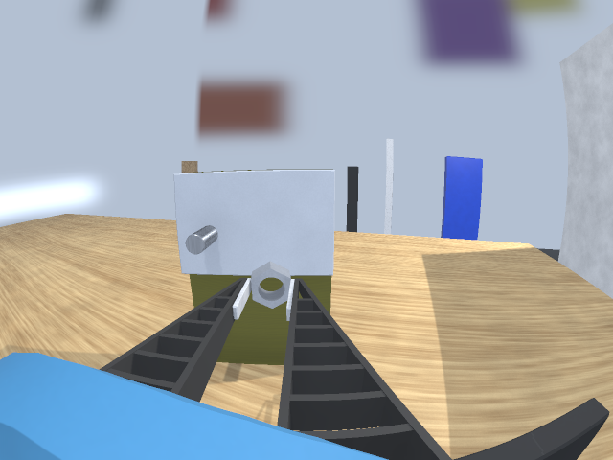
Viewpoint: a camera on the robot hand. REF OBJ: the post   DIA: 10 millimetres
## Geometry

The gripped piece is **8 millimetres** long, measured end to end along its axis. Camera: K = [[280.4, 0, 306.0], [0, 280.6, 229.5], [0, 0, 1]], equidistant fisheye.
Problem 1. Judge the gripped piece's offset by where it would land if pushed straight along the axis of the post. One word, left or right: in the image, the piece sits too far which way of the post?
right
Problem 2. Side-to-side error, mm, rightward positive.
36.2 mm
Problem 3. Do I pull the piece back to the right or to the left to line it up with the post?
left
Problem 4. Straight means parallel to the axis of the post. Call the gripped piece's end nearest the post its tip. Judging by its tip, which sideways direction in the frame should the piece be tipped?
Right
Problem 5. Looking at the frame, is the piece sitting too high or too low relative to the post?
Too low
